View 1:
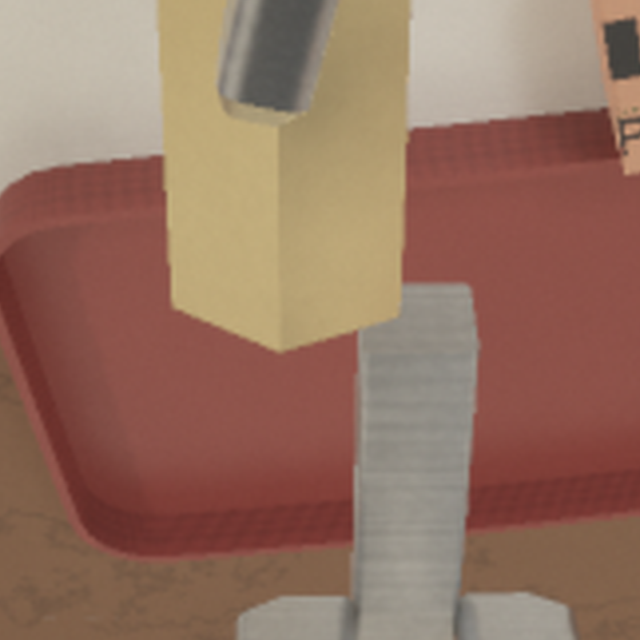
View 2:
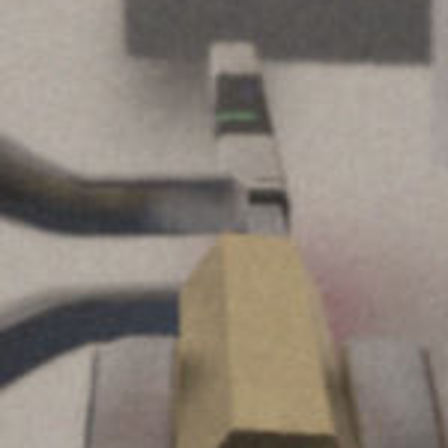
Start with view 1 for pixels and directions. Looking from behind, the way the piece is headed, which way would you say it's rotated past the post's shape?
Counterclockwise.
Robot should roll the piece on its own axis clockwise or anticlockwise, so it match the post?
clockwise
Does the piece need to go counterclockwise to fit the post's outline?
No
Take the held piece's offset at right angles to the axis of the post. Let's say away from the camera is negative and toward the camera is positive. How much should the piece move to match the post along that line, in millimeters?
-2.5 mm
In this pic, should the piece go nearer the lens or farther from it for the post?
Farther
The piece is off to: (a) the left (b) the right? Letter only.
a
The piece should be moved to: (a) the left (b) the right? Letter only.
b
